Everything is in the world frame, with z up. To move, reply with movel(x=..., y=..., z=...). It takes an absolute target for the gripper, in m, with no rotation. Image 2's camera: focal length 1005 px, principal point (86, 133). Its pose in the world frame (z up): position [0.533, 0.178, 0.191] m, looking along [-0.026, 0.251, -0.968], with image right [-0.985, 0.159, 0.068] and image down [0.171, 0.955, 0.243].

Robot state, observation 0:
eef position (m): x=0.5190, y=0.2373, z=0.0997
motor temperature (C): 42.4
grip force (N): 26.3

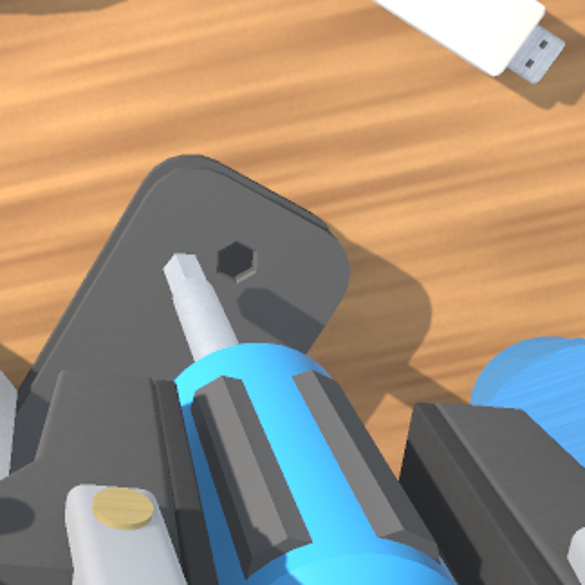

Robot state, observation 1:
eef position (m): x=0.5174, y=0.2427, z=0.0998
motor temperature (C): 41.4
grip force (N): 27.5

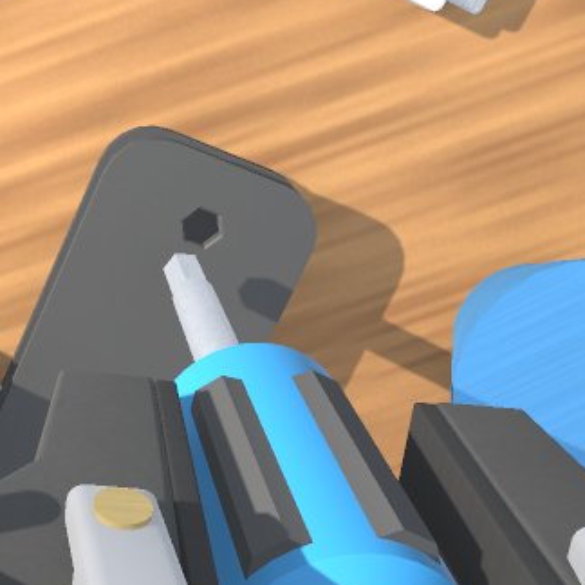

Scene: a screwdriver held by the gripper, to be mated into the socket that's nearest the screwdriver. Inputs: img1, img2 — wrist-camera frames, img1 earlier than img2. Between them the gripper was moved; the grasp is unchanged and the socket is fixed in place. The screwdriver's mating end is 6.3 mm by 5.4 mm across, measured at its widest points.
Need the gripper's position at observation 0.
x=0.5190, y=0.2373, z=0.0997

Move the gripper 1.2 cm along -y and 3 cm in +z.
movel(x=0.5174, y=0.2307, z=0.1298)
